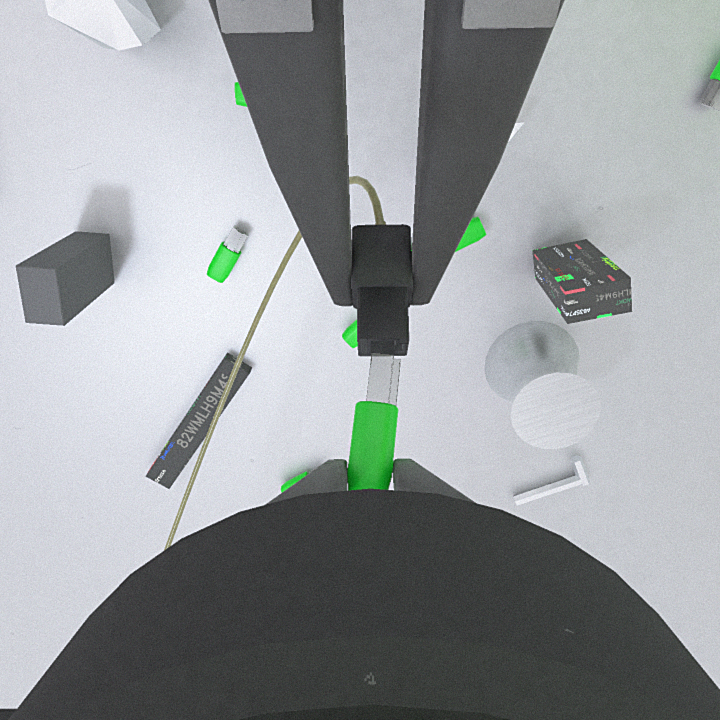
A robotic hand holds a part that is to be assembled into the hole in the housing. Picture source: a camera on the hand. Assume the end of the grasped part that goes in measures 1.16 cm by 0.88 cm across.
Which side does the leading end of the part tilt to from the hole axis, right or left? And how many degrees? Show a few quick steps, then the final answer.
Leading end at (382, 359)
30 mm back along its center line: (371, 459)
If it were straight, that would be at (383, 459)
The difference has a component of 12.8 px left
At about 3.53 px/mm, that's 12.8 / 3.53 = 3.6 mm
Its back end leans asin(3.6 / 30) = 7° that way, so its leading end points right
Answer: right, 7 degrees
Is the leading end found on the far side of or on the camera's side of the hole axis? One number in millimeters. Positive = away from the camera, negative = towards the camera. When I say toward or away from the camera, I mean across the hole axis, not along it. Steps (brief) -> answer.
Leading end at (382, 359), hole at (382, 347)
Gap along the axis ≈ 1.8 mm
Pushed straight in, it lands at (382, 353)
Its miss has a component of 5.9 px away from the camera
Scale that way ≈ 1.11 px/mm
Offset = 5.9 / 1.11 = 5.3 mm
Answer: 5.3
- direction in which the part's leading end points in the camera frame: [0.12, -0.94, 0.31]
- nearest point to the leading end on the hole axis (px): (383, 353)
